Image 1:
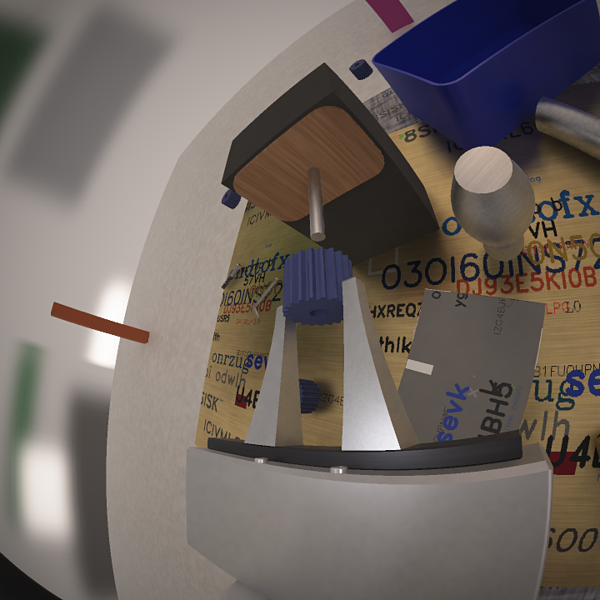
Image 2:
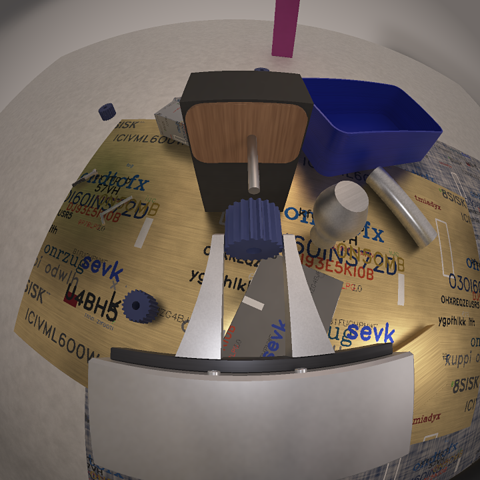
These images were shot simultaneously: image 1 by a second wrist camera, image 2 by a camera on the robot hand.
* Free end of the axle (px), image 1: [317, 237]
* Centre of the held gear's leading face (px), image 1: [317, 266]
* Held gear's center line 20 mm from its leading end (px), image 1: [319, 308]
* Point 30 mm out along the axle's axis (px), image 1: [321, 295]
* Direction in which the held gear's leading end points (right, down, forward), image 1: [-0.01, -0.90, 0.43]
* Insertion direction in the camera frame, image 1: [-0.01, -0.91, 0.42]
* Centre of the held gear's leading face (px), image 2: [252, 213]
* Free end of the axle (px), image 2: [254, 190]
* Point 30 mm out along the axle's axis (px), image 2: [255, 237]
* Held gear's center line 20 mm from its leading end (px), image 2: [253, 247]
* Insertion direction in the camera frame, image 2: [0.00, -0.91, 0.41]
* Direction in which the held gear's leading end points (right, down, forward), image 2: [0.00, -0.91, 0.43]
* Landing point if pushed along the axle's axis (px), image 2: [251, 191]
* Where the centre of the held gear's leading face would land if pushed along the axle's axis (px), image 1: [316, 238]
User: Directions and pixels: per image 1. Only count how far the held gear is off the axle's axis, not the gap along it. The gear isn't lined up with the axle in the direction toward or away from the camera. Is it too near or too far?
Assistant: Too far
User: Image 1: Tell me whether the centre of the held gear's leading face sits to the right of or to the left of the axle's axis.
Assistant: Left
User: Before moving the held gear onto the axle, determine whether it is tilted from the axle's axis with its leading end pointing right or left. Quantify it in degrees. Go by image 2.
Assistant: Left, 0.3 degrees
